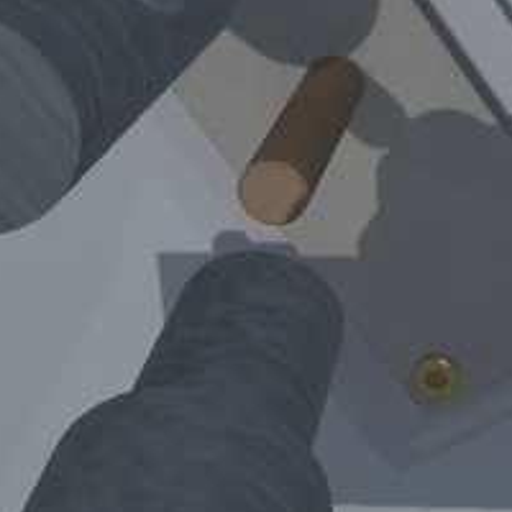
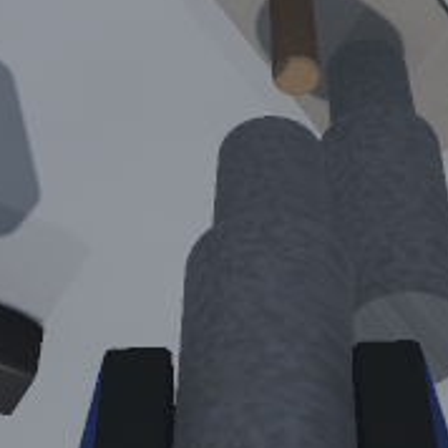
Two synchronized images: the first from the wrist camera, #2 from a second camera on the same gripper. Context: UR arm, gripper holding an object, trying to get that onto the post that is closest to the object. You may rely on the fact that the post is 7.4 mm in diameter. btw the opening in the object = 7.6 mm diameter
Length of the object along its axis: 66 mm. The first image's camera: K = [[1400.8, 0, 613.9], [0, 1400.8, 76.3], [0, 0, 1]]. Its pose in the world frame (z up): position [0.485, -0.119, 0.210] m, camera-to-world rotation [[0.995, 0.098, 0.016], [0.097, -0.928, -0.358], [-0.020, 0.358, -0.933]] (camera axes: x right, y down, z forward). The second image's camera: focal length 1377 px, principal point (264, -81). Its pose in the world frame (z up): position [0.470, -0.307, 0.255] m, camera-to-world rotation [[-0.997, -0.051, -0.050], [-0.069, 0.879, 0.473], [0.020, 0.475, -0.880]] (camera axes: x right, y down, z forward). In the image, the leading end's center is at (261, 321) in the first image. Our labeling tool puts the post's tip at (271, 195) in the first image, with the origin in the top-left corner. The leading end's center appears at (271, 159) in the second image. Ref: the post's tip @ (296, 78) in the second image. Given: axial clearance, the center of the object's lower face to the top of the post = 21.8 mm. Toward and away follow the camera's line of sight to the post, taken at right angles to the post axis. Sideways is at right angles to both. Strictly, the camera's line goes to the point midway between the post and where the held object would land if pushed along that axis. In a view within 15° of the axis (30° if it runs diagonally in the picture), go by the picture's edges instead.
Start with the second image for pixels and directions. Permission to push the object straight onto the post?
Not yet. Tilt the object's tail end 2° right, pivoting on its leading end. Shift the object 4.3 mm right and 1.9 mm farther from the camera. Then guide it straight on.
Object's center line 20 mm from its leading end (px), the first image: (204, 467)
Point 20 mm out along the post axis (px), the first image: (216, 293)
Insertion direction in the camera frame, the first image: [0.02, -0.36, 0.93]
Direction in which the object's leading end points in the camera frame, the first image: [-0.02, -0.39, 0.92]
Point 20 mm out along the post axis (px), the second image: (302, 160)
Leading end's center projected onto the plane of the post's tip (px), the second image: (267, 69)
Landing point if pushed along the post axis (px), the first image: (315, 211)
